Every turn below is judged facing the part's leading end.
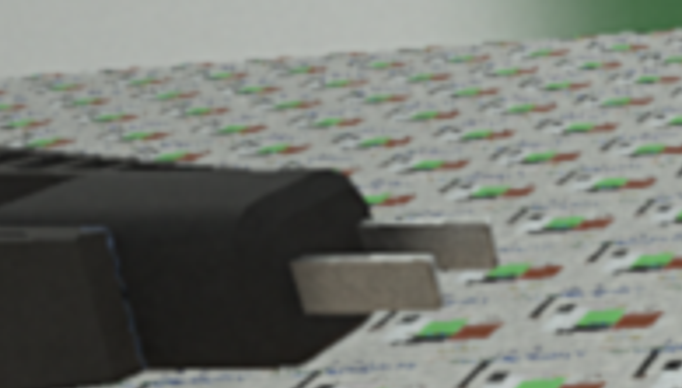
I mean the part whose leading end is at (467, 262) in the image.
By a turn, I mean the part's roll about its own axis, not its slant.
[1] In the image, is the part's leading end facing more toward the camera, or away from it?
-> Toward

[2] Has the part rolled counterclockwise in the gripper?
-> Yes
